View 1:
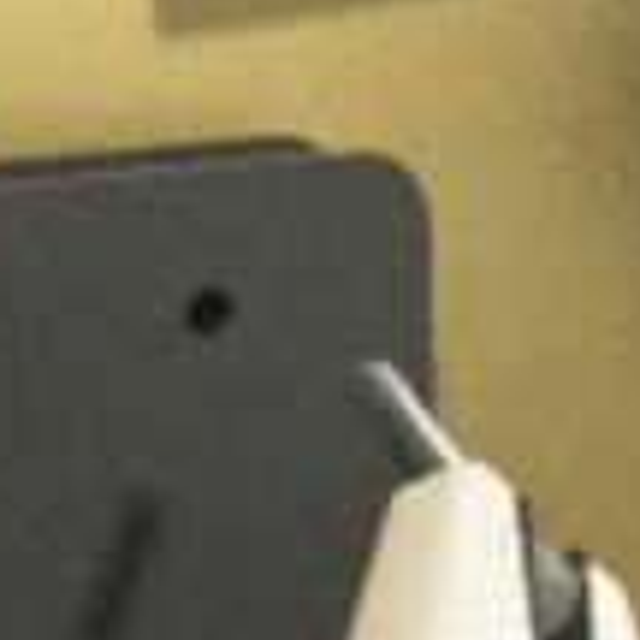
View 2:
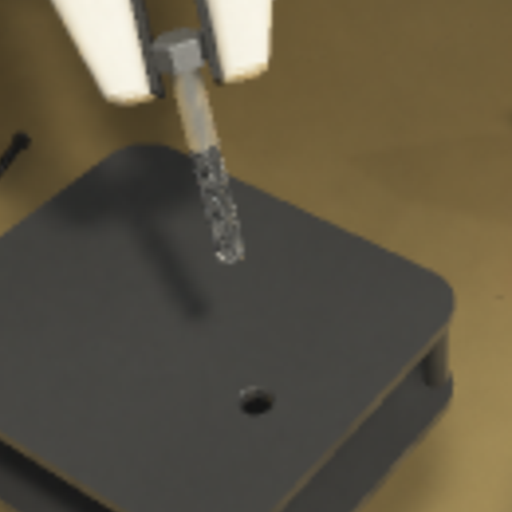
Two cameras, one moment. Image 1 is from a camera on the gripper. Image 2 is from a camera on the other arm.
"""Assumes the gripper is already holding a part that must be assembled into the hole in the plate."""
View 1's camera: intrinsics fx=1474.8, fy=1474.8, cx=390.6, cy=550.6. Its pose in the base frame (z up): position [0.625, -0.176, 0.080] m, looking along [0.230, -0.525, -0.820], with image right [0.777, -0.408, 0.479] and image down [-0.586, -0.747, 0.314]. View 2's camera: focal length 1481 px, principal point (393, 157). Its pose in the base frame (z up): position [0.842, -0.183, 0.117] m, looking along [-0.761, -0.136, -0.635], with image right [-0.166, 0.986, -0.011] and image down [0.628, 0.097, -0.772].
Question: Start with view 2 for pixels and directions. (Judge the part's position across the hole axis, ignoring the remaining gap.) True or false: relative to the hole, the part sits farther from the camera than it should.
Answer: False
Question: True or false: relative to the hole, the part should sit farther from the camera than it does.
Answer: True
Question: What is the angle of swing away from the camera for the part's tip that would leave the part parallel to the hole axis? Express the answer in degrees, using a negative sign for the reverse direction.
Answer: 16
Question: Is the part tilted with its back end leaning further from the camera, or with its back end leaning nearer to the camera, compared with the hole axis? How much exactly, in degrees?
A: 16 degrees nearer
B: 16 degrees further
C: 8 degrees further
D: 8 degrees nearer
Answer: B
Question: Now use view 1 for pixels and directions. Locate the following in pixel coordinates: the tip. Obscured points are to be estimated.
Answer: (369, 380)
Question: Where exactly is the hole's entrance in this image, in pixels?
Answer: (210, 315)
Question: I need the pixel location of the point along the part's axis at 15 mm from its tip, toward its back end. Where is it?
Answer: (425, 457)
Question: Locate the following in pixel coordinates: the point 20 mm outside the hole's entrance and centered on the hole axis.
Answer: (277, 347)
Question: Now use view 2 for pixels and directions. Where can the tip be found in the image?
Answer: (231, 255)
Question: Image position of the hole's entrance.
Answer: (255, 400)
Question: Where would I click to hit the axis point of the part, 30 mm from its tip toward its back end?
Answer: (190, 91)
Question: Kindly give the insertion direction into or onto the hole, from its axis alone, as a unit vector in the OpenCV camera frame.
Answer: [0.01, 0.77, 0.63]
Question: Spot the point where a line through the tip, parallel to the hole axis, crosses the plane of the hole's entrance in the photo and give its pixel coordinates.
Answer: (248, 407)
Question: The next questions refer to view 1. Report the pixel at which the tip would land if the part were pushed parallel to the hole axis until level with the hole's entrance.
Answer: (226, 312)
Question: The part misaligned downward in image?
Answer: No
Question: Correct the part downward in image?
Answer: Yes
